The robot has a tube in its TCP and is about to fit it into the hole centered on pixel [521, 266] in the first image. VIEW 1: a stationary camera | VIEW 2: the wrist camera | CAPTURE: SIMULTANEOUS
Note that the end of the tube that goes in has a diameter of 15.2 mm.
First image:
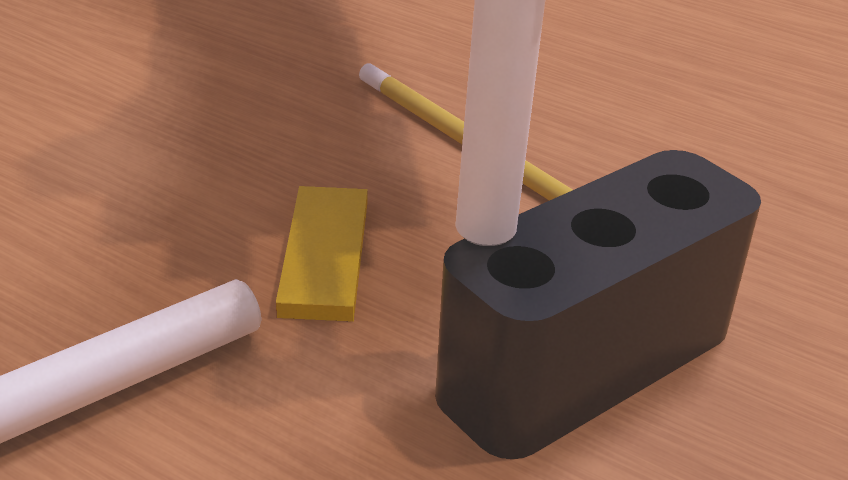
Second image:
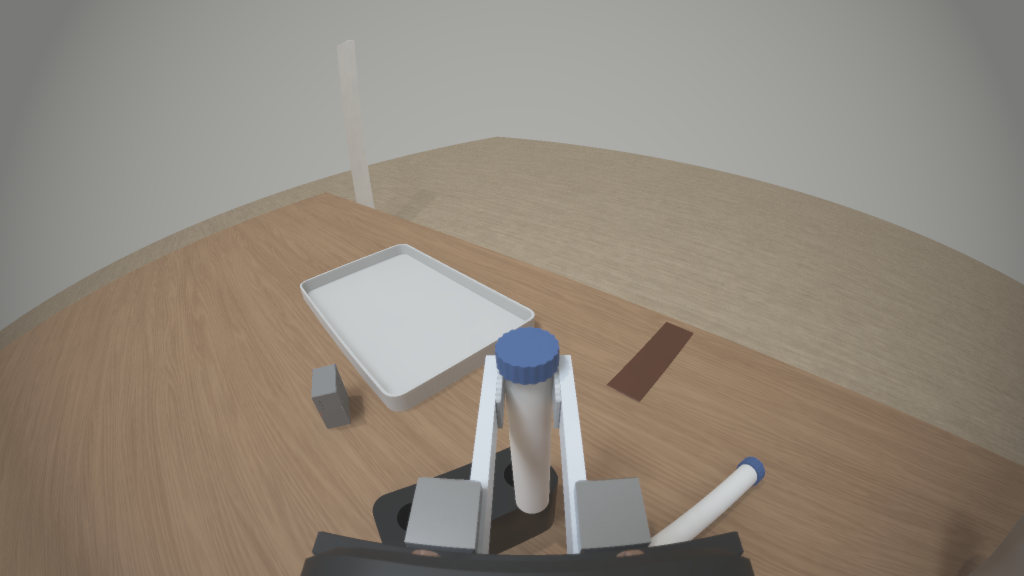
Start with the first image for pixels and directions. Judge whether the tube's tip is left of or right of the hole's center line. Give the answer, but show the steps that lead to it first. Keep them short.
Tip at (485, 229), hole at (521, 266)
Gap along the axis ≈ 0.3 mm
Pushed straight in, it lands at (485, 230)
Its miss has a component of 38.7 px left
Scale that way ≈ 4.1 px/mm
Offset = 38.7 / 4.1 = 9.4 mm
=> left

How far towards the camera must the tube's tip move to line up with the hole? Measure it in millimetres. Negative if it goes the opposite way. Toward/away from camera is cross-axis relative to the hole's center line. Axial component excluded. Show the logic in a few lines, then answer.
The first image: tip at (485, 229), hole at (521, 266)
The second image: tip at (532, 500), hole at (520, 474)
Let g be the gap along the axis, d the offset away from the first image's camera, and s the offset to the right in the first image
s ≈ -9.4 mm
In the first image it looks 8.2 mm out along the axis: 0.79 g + 0.62 d + 0.01 s = 8.2
In the second image it looks -13.0 mm out along the axis: 0.53 g - 0.81 d + 0.26 s = -13.0
Solving: g = 0.2 mm, d = 13.1 mm
=> 13.1

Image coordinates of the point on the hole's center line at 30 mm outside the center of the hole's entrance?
(532, 162)

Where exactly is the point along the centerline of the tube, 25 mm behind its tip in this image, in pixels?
(494, 144)

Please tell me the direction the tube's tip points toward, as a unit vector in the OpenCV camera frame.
[-0.05, 0.80, 0.60]

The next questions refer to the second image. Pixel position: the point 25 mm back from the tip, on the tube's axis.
(531, 472)

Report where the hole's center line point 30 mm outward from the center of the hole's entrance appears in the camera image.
(518, 437)

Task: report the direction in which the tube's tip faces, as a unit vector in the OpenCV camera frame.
[0.05, 0.86, 0.50]

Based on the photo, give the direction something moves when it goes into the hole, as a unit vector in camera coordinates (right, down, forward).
[0.03, 0.87, 0.50]

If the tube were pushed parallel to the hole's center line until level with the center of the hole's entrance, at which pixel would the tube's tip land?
(532, 500)
